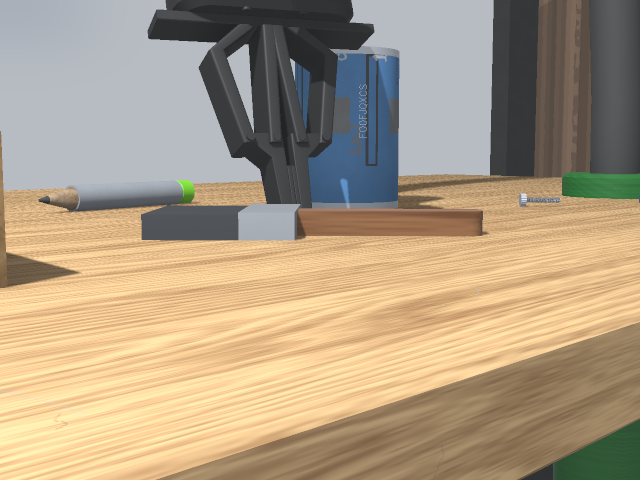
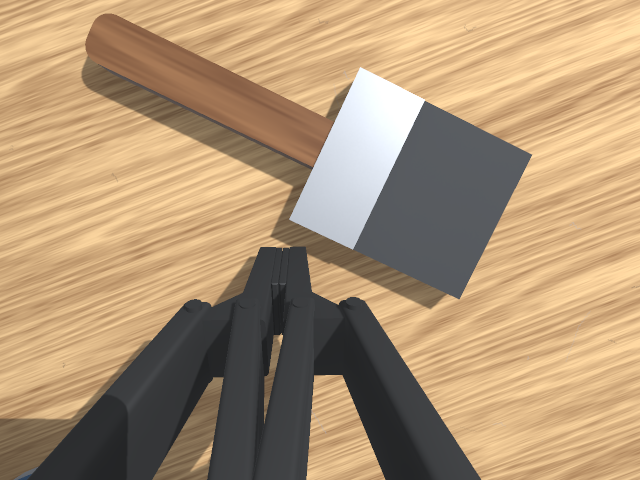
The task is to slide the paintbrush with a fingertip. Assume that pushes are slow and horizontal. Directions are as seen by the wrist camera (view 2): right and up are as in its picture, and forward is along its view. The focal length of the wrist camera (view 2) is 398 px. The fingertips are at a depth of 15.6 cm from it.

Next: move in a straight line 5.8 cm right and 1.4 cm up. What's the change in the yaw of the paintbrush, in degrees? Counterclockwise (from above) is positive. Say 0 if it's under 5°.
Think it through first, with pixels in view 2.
The push goes from [283, 270] to [432, 233].
In view 2, it goes mostly right.
The center of mass is at [343, 157].
The push's line passes below the center of mass.
Pushing right, below the center of mass, turns it counterclockwise.
Answer: 18
